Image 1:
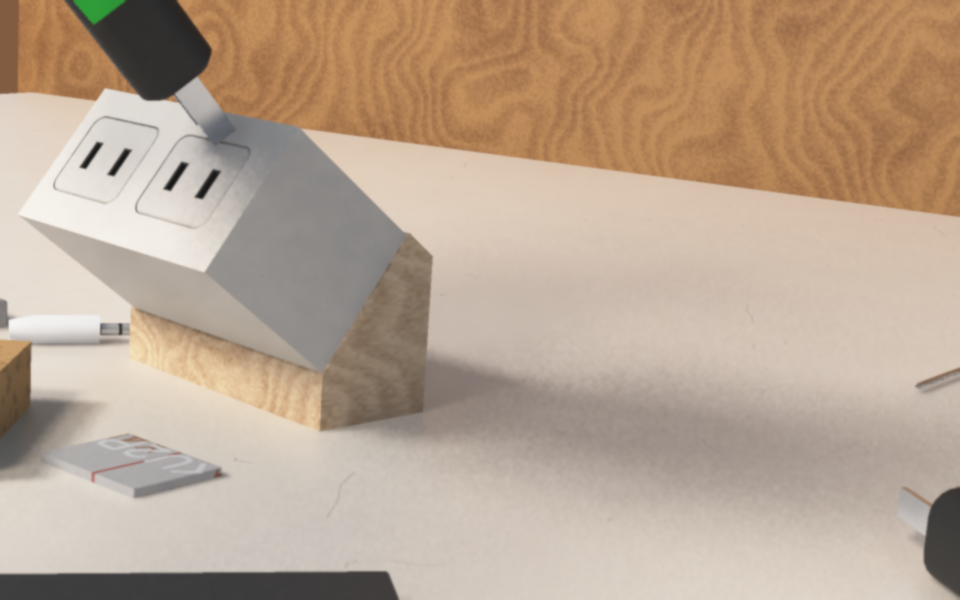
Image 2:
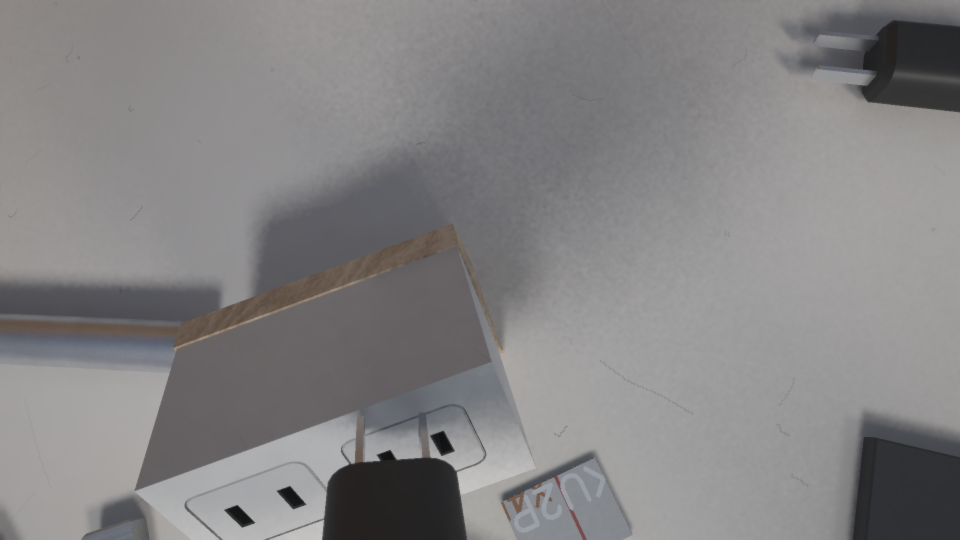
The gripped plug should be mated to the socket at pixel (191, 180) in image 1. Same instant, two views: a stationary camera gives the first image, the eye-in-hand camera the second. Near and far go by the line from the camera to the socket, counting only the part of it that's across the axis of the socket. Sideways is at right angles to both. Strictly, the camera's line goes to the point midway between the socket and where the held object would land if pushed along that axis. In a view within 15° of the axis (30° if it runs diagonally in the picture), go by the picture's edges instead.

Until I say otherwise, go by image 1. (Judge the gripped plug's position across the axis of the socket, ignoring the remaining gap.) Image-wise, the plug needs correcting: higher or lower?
Lower
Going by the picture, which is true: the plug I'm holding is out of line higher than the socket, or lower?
higher
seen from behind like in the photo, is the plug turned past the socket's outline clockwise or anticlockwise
clockwise
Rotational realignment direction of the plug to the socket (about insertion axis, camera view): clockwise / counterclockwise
counterclockwise
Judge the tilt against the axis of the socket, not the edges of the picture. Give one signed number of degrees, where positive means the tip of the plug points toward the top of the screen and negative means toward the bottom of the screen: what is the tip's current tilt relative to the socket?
-8
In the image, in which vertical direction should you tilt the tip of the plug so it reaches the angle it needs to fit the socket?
Up
